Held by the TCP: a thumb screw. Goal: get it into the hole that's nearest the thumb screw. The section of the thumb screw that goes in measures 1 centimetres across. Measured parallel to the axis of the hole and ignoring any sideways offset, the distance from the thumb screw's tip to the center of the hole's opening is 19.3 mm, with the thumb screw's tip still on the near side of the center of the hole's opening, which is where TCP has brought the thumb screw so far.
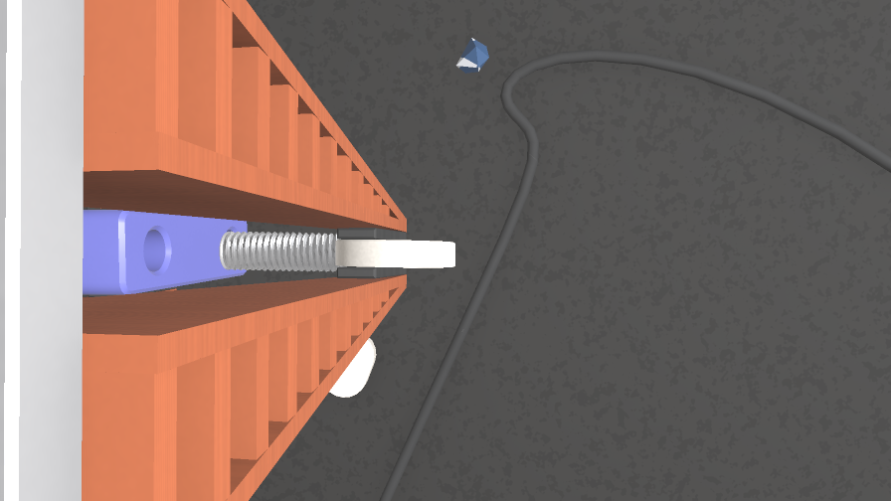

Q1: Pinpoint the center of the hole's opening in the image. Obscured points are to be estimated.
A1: (158, 250)

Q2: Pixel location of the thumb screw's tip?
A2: (226, 250)

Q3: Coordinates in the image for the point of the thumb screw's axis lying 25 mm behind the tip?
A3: (323, 252)

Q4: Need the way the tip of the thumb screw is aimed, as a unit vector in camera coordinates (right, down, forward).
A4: [-1.00, -0.02, 0.07]

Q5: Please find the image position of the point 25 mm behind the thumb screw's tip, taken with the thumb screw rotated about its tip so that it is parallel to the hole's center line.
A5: (323, 250)

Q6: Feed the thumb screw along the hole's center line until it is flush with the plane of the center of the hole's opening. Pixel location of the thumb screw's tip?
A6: (154, 250)

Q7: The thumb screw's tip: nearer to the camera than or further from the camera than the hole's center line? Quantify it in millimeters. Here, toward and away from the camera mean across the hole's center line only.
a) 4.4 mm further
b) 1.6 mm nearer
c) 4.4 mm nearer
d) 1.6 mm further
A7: b

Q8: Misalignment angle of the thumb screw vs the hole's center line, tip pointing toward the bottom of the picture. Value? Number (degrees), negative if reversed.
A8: -1

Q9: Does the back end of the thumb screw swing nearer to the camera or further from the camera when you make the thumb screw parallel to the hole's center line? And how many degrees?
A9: 2° nearer

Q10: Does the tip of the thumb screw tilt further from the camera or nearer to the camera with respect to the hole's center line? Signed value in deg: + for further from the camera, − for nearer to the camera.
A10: -2

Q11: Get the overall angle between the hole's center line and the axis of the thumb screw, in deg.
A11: 2
